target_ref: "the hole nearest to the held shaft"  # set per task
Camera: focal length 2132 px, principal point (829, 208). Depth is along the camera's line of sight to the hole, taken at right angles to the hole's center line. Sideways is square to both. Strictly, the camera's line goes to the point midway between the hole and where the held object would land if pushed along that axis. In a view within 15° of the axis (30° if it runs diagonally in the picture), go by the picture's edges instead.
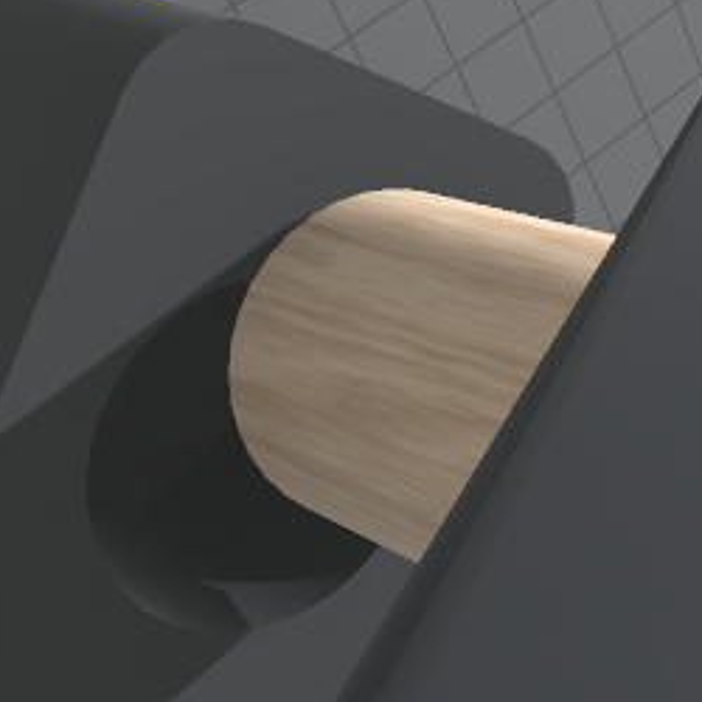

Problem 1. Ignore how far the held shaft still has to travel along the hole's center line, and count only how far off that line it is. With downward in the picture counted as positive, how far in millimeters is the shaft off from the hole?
-11.4 mm
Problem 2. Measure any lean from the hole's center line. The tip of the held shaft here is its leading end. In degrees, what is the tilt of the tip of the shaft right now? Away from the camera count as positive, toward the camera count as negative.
+6.2°
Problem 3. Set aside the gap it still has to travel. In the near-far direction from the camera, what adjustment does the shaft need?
Move it nearer the camera.
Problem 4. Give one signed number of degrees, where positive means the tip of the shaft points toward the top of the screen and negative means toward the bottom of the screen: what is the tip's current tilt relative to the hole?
-2.5
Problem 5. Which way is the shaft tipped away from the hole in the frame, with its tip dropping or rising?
dropping
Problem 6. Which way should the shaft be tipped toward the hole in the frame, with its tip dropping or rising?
rising
